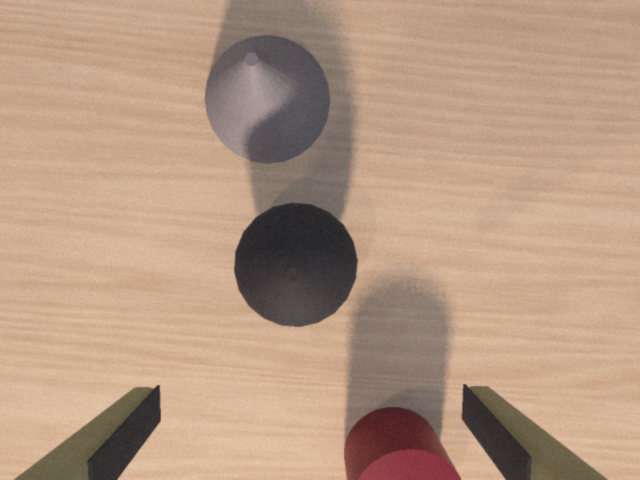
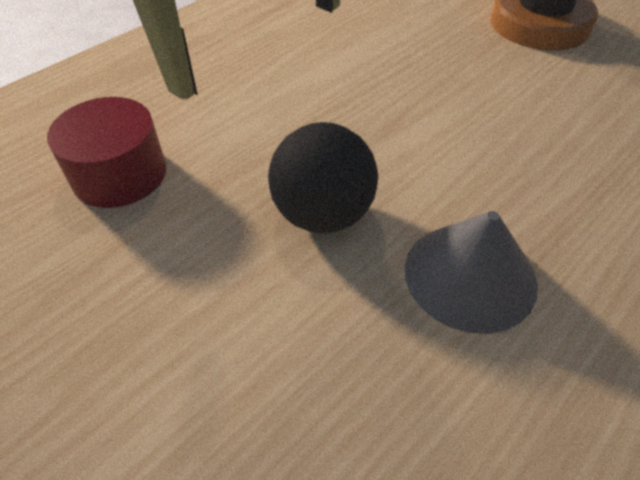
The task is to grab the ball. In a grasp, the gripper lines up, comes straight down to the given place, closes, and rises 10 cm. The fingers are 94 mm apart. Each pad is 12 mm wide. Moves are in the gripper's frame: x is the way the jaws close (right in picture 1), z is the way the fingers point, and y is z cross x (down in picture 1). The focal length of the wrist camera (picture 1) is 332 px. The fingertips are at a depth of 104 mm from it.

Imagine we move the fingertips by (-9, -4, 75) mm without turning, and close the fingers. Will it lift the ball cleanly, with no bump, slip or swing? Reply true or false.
false

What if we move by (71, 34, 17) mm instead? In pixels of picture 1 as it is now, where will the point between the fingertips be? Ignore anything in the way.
(501, 463)
